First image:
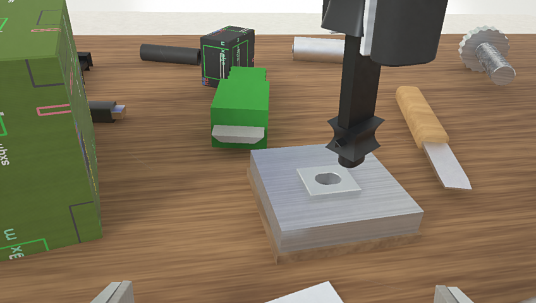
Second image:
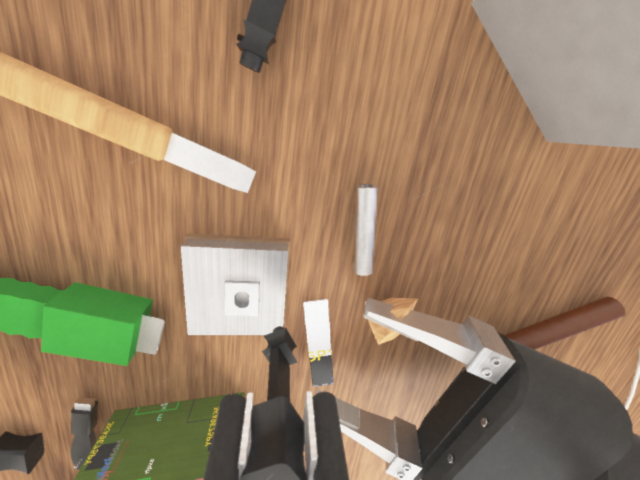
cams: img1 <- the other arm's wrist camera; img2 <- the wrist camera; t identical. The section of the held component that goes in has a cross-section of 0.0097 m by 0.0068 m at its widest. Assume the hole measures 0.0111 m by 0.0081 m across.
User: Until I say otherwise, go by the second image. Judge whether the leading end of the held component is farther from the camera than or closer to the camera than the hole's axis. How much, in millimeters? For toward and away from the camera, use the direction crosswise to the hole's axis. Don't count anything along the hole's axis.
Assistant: farther, 1.9 mm

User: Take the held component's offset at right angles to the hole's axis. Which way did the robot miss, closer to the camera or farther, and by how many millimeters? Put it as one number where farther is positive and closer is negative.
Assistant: +1.9 mm

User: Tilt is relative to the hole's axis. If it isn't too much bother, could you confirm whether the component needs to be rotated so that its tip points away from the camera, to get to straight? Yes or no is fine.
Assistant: Yes

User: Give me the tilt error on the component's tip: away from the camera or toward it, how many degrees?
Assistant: Toward the camera, 4°

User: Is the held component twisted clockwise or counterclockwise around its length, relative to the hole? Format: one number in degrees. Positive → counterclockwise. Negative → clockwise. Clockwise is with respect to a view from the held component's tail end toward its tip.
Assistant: 27

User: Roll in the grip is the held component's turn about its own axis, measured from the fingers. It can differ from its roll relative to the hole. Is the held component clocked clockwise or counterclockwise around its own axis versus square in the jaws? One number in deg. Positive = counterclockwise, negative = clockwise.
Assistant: 27

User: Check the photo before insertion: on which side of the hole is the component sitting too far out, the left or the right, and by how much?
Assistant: The right, 22.5 mm
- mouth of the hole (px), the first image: (328, 178)
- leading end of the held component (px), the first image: (351, 161)
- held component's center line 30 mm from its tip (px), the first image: (361, 76)
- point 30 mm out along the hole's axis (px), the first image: (338, 113)
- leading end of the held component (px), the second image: (280, 332)
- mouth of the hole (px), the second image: (241, 300)
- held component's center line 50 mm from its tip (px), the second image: (278, 434)
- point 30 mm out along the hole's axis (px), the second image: (233, 336)
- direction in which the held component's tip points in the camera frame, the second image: [-0.11, -0.43, 0.89]
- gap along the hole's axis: 23.2 mm
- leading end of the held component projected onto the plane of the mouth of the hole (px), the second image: (281, 306)
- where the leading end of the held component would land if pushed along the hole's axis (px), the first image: (341, 214)

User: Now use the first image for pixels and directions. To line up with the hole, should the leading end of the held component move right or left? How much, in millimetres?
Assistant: left, 7.2 mm

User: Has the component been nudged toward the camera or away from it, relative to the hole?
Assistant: Toward it
